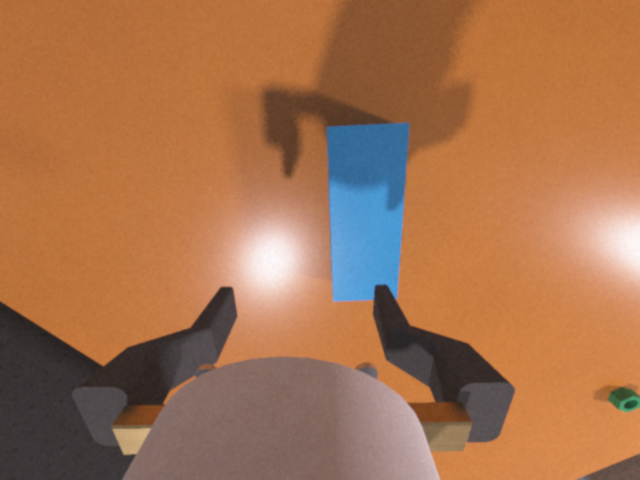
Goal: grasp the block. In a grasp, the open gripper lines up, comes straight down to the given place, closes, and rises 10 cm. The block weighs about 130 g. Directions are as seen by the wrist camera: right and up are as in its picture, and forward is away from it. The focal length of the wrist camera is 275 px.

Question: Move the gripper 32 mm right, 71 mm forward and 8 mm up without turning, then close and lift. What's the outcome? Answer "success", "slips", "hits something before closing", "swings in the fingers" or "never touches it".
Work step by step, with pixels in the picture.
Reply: Open fingertips: [313, 267] and [400, 266]
Their height above the table: 18 mm
Way in: clear.
The fingers overlap it by 11 mm from their tips.
Width at the pads: 43 mm
Once gripped, the pads press on it head-on.
Weight: about 130 g
Center of mass: [363, 216], 35 mm horizontally from the middle of where it's gripped
The pads can hold that.
Answer: success

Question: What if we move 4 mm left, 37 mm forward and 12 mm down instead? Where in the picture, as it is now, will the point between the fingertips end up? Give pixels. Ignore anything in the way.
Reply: [301, 308]

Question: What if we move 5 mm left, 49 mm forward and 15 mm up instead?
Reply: [301, 258]

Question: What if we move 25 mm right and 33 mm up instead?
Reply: [362, 225]
